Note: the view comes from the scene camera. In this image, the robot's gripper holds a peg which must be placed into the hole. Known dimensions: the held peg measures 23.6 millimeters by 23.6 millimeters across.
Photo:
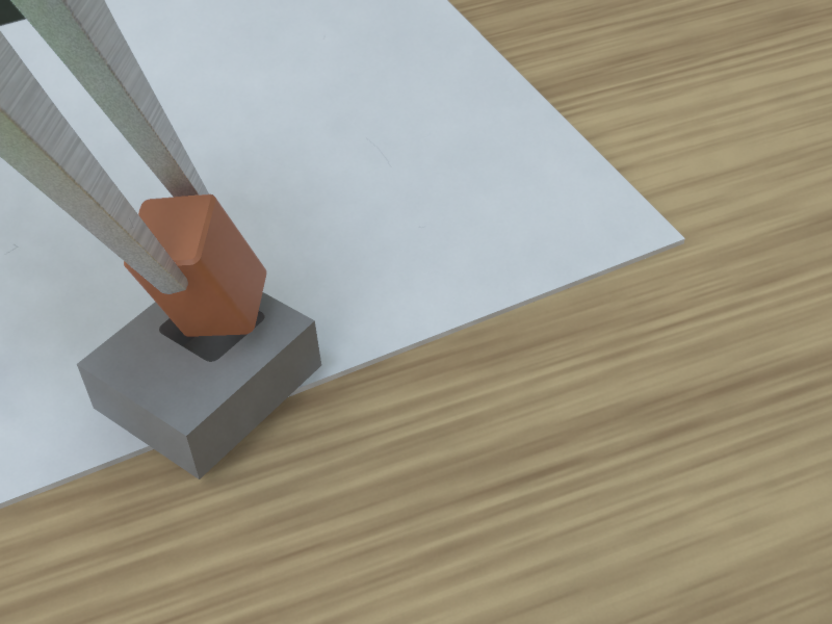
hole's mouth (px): (211, 322)
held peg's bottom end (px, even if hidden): (226, 303)
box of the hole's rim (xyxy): [155, 284, 268, 364]
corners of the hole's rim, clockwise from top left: (155, 329), (211, 284), (268, 316), (212, 364)
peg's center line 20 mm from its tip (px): (198, 266)
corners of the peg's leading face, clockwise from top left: (202, 275), (265, 271), (252, 332), (186, 335)
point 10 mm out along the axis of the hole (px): (206, 299)
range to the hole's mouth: 35.5 cm
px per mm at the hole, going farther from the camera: 2.3
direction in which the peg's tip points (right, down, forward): [0.28, 0.52, 0.81]
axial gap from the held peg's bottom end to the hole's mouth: 4.6 mm
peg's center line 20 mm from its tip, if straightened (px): (215, 254)
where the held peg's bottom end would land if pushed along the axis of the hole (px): (229, 314)

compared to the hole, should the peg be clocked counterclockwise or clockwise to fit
clockwise

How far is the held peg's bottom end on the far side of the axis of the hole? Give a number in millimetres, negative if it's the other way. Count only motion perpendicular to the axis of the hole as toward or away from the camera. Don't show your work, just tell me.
2.1

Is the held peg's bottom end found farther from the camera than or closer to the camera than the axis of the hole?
farther

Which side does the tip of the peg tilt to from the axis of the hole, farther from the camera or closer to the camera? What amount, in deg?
7° farther

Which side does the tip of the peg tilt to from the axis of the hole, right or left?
right
